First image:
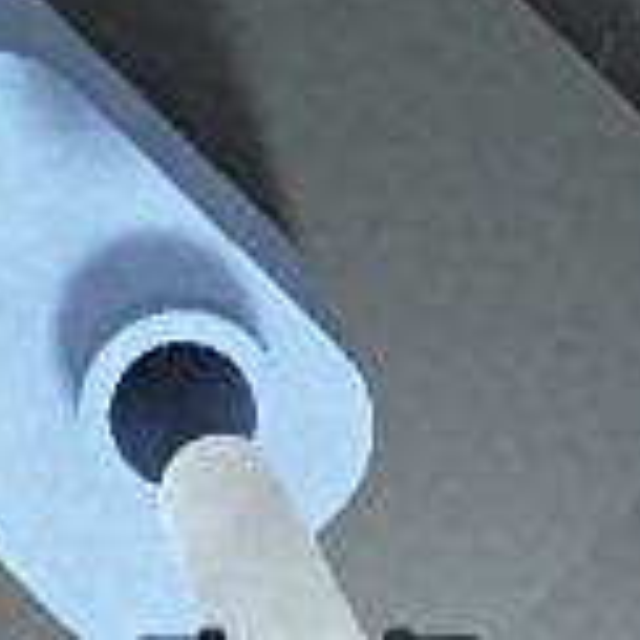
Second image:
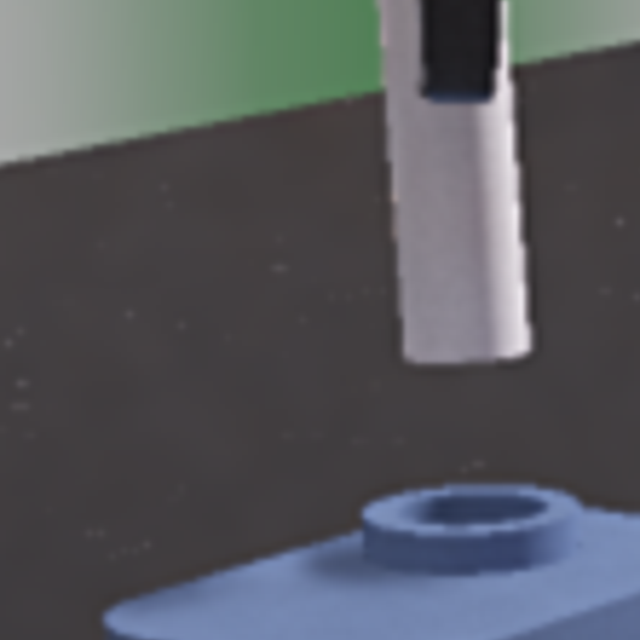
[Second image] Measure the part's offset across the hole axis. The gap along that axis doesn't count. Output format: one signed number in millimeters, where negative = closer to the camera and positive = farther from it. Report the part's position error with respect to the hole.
1.4
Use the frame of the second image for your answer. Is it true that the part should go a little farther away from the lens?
No
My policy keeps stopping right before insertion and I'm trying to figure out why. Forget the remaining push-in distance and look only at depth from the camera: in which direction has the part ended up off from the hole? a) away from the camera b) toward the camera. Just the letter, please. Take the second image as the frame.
a
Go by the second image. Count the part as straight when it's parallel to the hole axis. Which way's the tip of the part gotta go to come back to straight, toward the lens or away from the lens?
Away
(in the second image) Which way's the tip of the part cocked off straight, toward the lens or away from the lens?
Toward
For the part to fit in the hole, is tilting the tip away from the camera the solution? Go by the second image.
Yes
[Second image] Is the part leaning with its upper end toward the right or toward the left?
Its upper end is leaning toward the left.
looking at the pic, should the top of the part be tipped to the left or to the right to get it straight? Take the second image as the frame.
right
